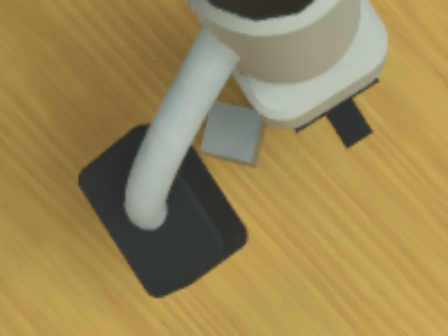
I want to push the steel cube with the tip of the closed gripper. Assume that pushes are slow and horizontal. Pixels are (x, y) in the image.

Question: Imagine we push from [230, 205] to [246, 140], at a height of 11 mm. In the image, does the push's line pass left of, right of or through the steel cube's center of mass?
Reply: Right of it

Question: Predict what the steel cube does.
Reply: It slides, and turns counterclockwise by about 20° (seen from above).
